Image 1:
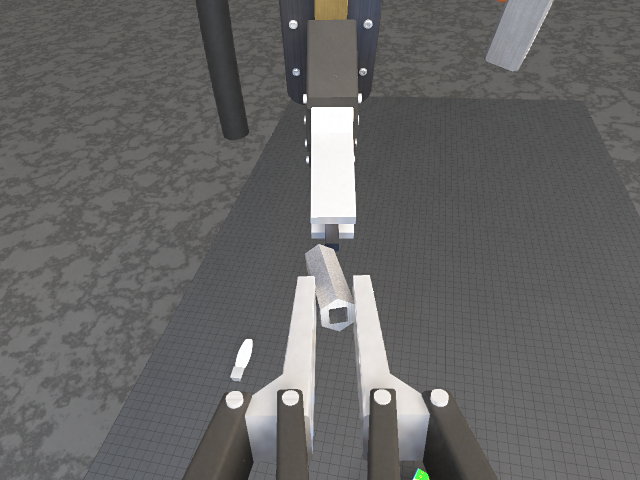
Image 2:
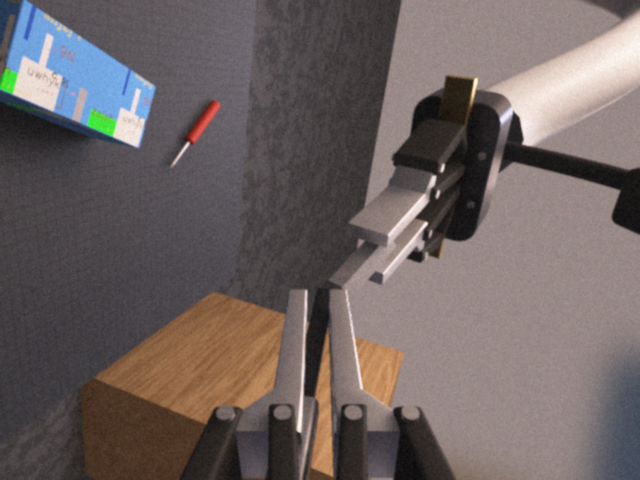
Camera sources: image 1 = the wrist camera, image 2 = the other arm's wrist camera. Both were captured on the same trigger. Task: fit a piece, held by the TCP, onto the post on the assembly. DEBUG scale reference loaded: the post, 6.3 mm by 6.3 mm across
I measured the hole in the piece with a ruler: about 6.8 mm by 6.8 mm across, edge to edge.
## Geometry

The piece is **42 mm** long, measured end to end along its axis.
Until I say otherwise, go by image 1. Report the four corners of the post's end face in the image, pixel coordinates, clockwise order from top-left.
(325, 243), (339, 243), (338, 251), (325, 251)
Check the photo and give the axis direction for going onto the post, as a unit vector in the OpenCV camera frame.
[0.00, -0.83, 0.56]
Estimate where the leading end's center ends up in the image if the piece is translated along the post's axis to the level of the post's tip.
(319, 243)
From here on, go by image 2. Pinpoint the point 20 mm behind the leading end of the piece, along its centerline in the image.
(359, 267)
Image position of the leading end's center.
(335, 294)
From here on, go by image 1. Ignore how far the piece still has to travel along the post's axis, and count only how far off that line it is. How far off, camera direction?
4 mm too close to the camera.
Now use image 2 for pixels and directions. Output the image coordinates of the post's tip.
(324, 294)
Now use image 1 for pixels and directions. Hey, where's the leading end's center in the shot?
(319, 258)
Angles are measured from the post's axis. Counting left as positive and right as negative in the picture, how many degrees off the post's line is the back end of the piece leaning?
-9.6°
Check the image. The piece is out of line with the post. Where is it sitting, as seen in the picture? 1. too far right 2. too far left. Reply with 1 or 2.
2
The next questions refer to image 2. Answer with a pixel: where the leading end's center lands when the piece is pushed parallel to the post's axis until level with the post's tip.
(333, 305)
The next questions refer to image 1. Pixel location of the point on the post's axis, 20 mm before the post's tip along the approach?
(332, 286)
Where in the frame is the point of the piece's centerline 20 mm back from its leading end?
(327, 282)
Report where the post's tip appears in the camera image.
(332, 247)
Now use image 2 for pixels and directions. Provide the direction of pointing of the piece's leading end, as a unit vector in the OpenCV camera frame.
[-0.58, 0.55, -0.61]
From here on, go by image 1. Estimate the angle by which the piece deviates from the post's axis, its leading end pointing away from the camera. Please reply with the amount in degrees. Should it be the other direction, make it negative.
27.9
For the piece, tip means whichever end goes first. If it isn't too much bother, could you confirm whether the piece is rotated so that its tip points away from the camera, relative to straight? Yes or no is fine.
Yes
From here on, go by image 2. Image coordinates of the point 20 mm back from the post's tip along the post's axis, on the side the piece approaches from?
(330, 267)
